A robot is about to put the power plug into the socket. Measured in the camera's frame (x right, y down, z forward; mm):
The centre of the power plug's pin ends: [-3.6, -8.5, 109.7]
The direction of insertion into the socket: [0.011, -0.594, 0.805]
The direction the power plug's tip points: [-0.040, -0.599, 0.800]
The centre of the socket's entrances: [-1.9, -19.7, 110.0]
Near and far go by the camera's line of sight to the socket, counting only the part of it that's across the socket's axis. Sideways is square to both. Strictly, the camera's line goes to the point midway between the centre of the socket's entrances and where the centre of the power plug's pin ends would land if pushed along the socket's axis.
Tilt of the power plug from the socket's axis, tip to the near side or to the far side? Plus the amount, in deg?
near side, 0.2°

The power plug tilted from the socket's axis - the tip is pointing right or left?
left

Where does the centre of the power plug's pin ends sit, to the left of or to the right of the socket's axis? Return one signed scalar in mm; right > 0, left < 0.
-1.0

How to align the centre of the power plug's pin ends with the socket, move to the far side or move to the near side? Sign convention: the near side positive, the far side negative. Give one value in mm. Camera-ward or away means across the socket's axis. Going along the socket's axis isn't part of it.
+8.9
